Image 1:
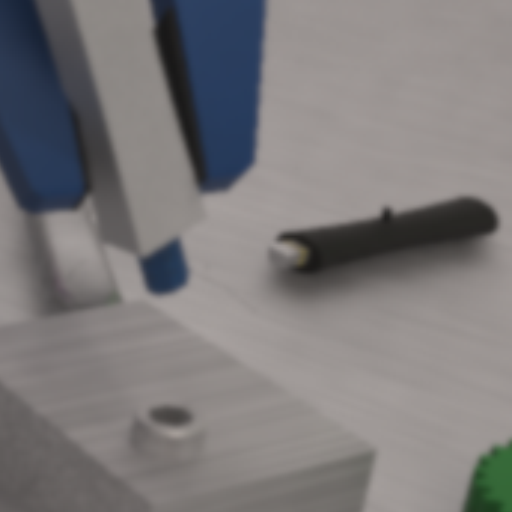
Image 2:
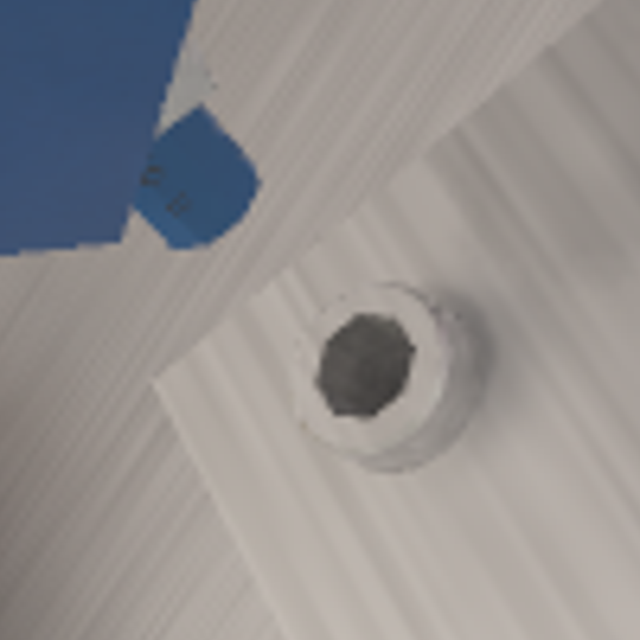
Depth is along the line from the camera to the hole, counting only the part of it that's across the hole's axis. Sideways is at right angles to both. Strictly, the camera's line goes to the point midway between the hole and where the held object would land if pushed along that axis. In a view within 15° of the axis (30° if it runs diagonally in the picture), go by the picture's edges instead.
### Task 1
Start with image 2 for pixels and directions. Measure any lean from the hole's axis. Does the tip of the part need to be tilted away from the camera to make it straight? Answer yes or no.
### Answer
yes
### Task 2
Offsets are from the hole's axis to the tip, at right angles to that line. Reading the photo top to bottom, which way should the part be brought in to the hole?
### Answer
Toward the bottom
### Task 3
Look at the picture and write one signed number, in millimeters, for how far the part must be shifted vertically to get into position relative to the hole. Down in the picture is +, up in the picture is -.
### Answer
+3 mm
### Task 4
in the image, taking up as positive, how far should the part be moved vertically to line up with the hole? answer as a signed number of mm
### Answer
-3 mm
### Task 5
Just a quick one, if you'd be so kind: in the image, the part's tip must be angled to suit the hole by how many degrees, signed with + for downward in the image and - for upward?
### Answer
-14°
